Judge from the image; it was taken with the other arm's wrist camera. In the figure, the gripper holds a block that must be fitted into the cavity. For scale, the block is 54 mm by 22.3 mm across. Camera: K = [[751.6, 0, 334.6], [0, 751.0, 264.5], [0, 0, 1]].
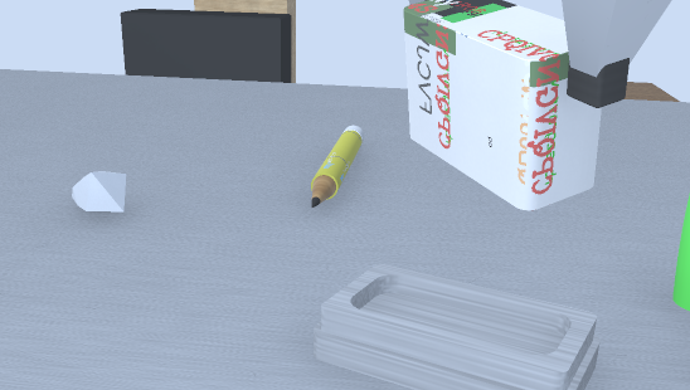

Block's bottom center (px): (494, 158)
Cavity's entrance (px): (458, 310)
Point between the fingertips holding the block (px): (502, 58)
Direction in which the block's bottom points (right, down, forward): [0.11, 0.82, 0.57]
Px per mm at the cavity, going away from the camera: 1.5
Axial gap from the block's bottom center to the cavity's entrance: 46.2 mm
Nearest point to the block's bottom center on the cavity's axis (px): (473, 155)
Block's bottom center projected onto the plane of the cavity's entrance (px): (477, 314)
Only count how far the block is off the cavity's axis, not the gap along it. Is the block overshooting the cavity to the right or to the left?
right
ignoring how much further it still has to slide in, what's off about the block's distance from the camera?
it's too close
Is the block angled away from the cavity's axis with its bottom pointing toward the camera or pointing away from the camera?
Away
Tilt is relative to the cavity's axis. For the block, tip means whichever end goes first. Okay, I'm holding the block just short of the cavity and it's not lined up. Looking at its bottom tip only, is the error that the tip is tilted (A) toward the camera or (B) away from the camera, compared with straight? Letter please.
B
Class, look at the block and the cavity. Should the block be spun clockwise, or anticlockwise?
anticlockwise
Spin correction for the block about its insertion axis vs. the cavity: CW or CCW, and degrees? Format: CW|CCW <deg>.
CCW 35
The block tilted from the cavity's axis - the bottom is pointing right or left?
Right
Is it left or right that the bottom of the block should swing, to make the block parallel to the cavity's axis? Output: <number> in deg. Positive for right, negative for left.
-5
